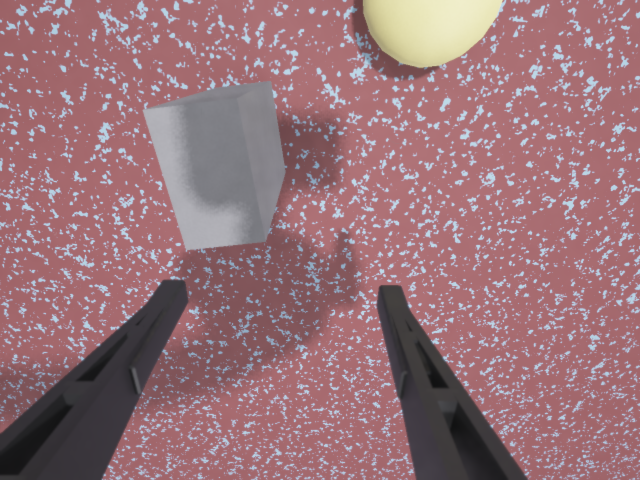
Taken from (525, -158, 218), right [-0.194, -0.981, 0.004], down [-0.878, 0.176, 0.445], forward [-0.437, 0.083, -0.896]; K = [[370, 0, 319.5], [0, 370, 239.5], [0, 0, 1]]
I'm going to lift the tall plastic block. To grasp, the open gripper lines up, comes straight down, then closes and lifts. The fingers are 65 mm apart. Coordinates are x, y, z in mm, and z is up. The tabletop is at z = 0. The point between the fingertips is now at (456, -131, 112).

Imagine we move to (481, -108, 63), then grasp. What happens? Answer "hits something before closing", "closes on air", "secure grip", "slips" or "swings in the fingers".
secure grip
